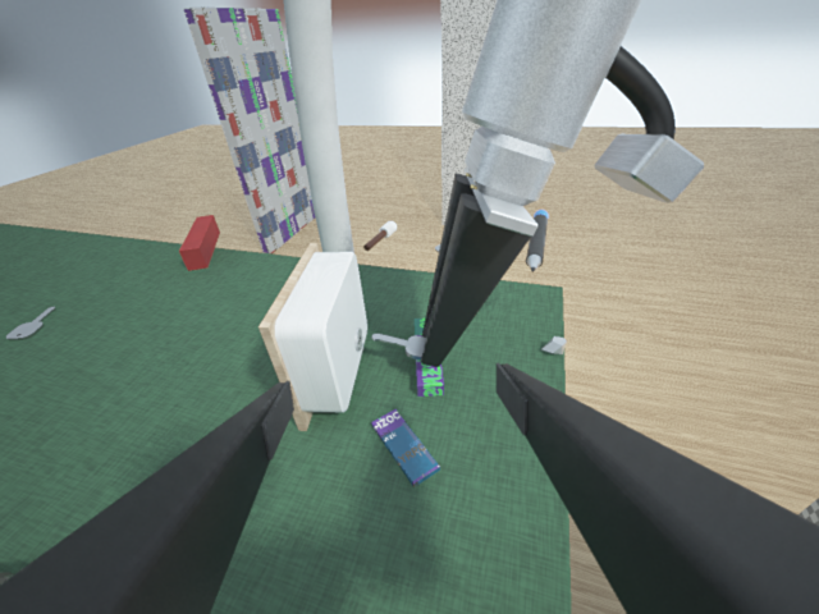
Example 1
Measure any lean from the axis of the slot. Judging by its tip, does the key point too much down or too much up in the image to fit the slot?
up

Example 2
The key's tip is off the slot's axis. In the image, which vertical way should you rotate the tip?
Down

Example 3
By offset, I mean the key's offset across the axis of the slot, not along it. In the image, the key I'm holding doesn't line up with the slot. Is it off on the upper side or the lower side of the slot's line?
upper

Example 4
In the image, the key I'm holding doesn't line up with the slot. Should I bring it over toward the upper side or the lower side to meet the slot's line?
lower
